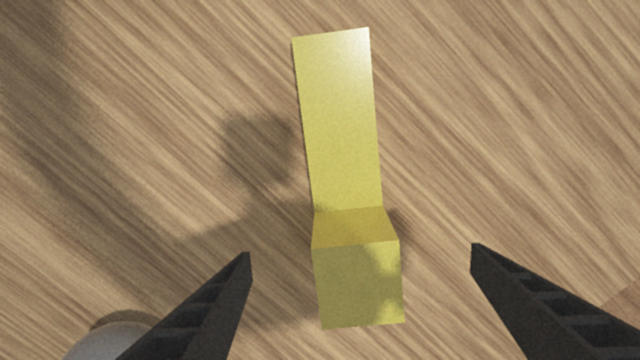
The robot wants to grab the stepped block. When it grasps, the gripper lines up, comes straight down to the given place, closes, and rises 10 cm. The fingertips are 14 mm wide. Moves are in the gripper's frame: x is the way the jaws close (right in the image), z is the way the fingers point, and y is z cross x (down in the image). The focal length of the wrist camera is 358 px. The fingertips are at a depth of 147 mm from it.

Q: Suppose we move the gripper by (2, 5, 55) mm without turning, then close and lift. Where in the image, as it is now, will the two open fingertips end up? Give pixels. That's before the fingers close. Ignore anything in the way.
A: (275, 227) and (435, 221)

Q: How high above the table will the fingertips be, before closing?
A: 43 mm

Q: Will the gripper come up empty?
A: No.

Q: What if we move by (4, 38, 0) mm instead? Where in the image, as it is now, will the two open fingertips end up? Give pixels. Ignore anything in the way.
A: (269, 342) and (476, 336)

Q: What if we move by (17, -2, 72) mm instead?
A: (303, 204) and (452, 198)

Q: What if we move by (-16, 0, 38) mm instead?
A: (235, 231) and (409, 224)

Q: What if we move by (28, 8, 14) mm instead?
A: (319, 265) and (520, 258)

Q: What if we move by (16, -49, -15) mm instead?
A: (276, 155) and (545, 142)

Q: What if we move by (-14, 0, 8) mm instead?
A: (223, 258) and (430, 251)
